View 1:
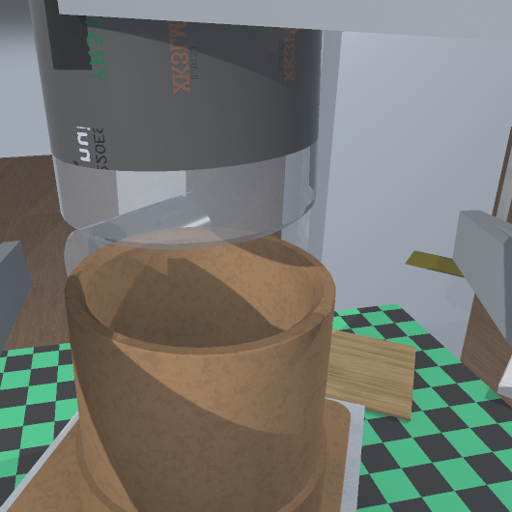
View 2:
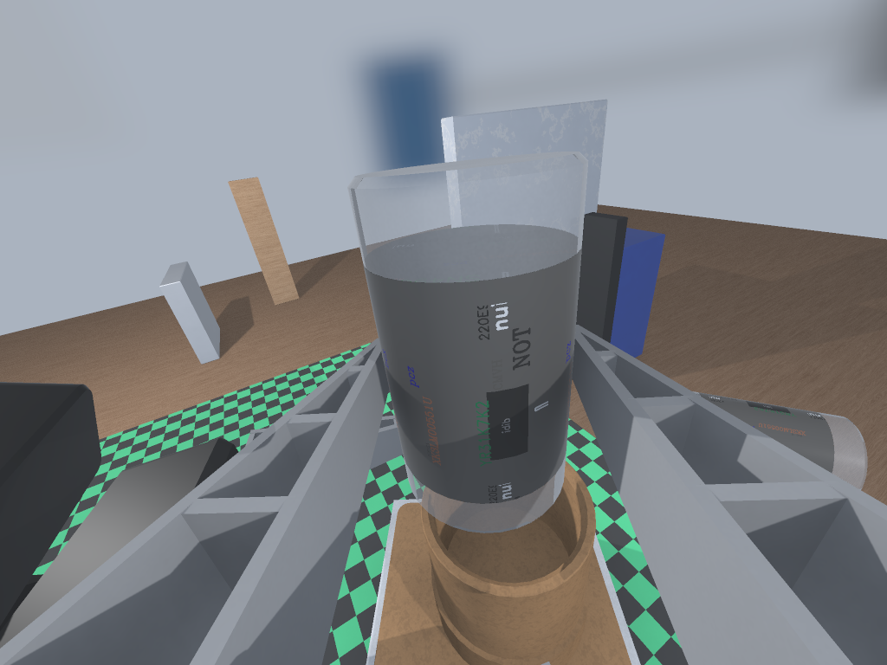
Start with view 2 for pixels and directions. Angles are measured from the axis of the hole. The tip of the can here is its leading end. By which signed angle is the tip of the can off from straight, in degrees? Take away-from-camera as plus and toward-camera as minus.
-3°
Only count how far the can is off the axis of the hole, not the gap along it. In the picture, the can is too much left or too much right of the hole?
Too much left
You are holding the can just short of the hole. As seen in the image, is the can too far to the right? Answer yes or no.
No
